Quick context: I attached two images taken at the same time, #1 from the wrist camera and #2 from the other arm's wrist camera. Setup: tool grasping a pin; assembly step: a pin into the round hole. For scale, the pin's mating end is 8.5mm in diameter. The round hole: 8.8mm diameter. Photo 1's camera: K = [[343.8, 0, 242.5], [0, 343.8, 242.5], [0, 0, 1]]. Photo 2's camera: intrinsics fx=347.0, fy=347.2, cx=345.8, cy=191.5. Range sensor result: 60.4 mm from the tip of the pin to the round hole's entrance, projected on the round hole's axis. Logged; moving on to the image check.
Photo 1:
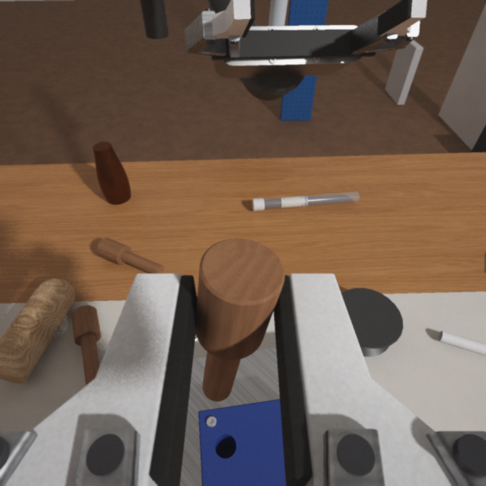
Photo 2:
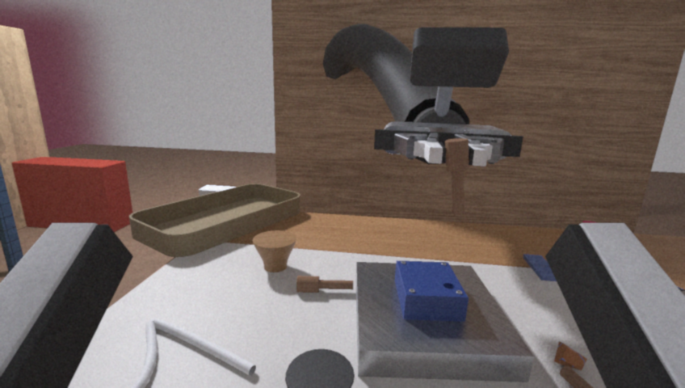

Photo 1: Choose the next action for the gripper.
Swing the pin's tail end 8 degrees left, pivoting on its leading end. Shift the pin 1.1 mm down in the image. Then push it straight in.
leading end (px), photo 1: [217, 386]
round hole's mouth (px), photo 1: [225, 446]
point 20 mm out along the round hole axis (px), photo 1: [223, 431]
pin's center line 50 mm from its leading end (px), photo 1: [240, 278]
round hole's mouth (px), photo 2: [448, 285]
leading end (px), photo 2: [458, 213]
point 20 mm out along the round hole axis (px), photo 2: [451, 262]
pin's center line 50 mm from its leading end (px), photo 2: [456, 144]
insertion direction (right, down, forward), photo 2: [-0.03, 0.96, 0.27]
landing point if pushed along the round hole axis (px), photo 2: [449, 286]
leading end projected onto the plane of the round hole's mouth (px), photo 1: [225, 443]
